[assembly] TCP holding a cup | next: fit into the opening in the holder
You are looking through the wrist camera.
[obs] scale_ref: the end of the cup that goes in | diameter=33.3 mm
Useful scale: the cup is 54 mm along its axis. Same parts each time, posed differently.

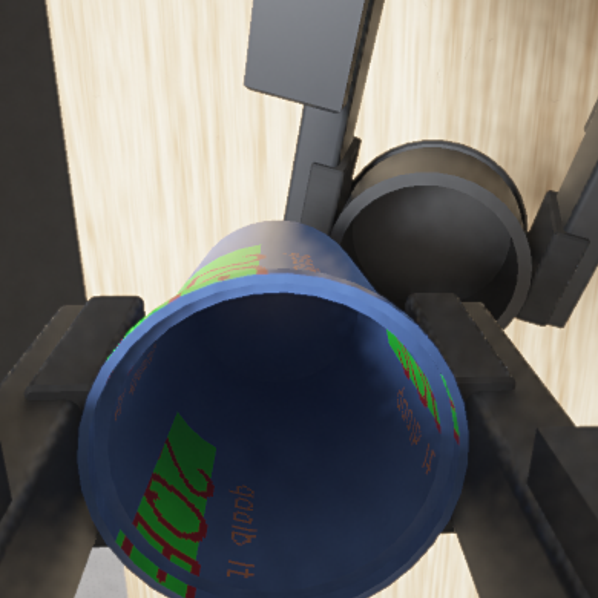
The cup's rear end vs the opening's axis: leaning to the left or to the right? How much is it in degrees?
right, 12.2 deg
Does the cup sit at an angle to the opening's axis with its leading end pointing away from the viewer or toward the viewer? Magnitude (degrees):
away, 14.9 deg
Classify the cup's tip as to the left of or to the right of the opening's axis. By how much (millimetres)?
left, 26 mm
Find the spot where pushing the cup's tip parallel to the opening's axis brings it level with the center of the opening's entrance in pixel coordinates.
(306, 255)

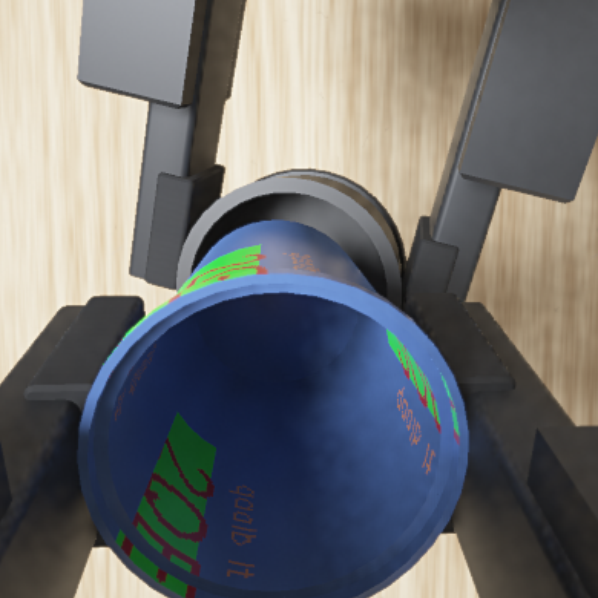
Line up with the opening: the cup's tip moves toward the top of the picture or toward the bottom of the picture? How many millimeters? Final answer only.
up, 2 mm
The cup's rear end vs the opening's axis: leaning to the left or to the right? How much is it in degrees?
right, 11.0 deg
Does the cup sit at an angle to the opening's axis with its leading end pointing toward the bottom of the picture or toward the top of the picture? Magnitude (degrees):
up, 4.0 deg
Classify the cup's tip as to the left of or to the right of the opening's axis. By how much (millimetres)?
left, 1 mm
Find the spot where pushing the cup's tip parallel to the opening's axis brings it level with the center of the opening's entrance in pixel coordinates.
(280, 301)

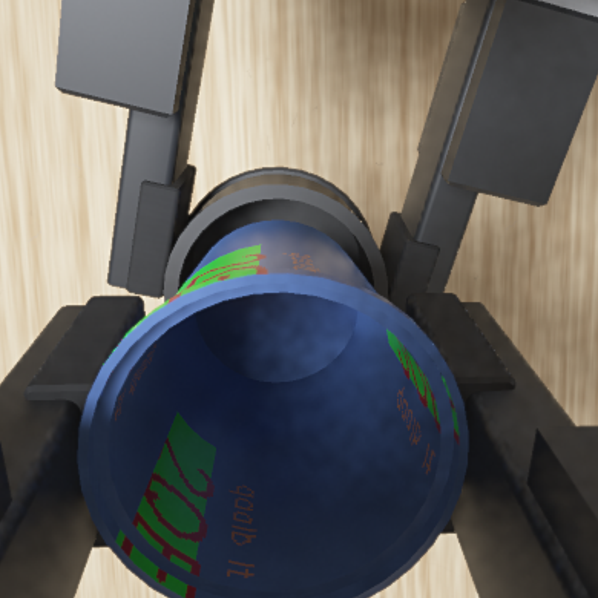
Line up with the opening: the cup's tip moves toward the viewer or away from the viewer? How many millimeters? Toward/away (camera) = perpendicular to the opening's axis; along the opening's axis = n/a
0 mm
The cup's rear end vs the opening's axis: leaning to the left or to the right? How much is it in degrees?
0.0 deg
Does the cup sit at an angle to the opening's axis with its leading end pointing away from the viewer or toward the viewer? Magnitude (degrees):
0.0 deg
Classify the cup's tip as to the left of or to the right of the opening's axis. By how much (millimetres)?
0 mm
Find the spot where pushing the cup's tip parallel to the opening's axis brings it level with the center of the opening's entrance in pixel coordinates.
(277, 296)

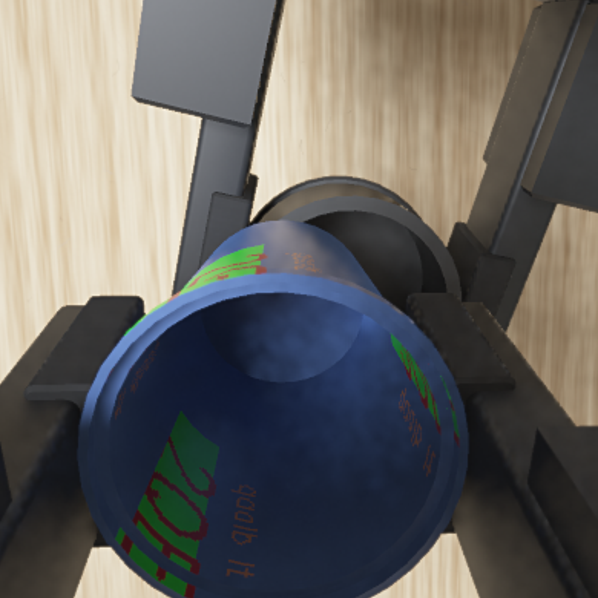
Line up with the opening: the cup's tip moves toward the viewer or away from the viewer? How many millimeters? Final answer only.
away, 4 mm
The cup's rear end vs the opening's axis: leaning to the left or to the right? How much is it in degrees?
left, 1.2 deg
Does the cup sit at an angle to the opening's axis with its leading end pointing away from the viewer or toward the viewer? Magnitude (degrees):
away, 0.3 deg
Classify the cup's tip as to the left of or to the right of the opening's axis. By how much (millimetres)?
left, 12 mm
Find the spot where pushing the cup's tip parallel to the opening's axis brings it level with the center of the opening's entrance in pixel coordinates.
(282, 304)

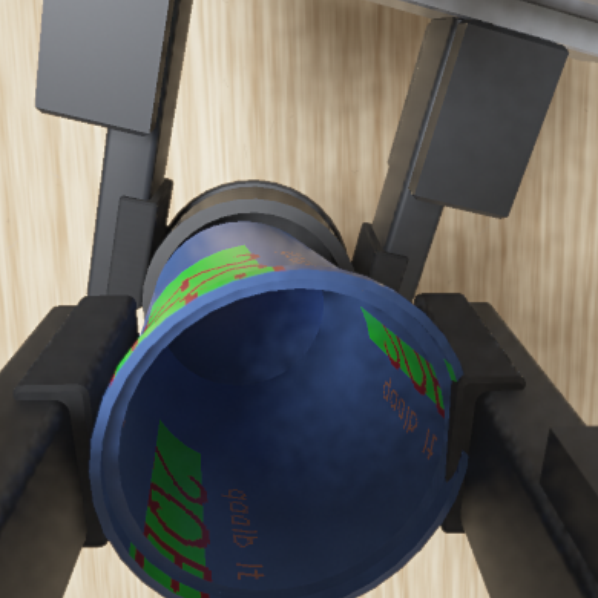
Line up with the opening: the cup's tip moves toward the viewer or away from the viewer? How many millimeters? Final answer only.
away, 3 mm
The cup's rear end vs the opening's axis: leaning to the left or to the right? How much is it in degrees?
right, 6.9 deg
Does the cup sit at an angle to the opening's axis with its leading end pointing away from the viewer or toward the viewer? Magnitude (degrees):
away, 0.8 deg
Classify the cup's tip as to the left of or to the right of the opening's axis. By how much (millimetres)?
left, 2 mm
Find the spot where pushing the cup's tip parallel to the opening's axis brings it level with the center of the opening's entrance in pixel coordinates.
(244, 292)
